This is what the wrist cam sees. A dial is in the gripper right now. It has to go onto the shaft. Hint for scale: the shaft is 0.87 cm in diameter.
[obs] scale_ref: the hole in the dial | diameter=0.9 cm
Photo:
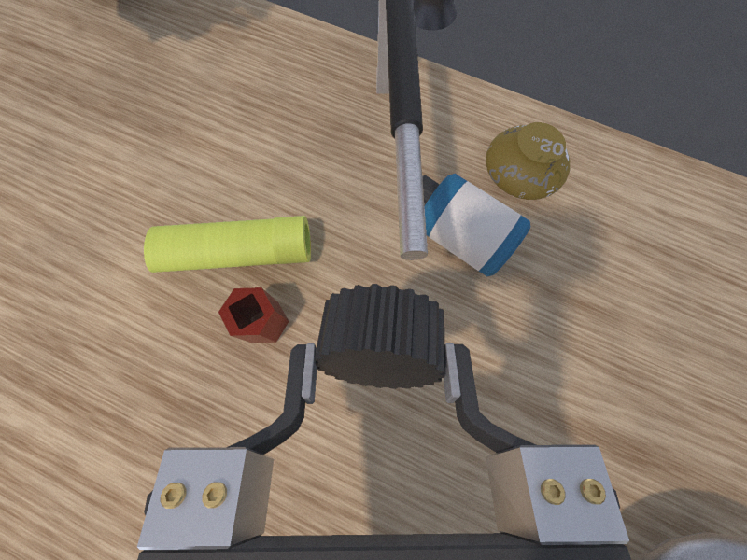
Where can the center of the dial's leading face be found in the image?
(383, 314)
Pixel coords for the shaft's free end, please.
(413, 255)
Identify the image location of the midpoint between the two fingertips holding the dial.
(379, 347)
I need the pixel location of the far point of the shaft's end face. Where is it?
(413, 260)
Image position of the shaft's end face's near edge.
(414, 250)
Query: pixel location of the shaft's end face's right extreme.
(427, 254)
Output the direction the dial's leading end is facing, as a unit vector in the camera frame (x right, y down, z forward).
[0.10, -0.85, 0.51]
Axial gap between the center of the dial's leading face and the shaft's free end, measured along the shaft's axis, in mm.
18.8 mm
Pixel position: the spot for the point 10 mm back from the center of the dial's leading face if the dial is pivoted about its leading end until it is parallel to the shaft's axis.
(384, 348)
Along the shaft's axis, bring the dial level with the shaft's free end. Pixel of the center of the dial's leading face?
(382, 255)
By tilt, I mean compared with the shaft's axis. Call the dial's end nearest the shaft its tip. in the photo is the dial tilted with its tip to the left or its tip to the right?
right
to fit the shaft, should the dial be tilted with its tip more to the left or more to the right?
left
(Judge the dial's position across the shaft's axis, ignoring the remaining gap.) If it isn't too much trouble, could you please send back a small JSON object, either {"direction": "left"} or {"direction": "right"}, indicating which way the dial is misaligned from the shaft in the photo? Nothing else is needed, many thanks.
{"direction": "left"}
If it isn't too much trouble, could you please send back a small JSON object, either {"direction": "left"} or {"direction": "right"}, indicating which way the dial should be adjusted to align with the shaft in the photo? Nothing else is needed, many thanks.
{"direction": "right"}
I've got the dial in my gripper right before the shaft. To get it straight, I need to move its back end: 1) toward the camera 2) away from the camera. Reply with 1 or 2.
2
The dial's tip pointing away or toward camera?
away
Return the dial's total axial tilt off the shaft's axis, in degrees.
16.0
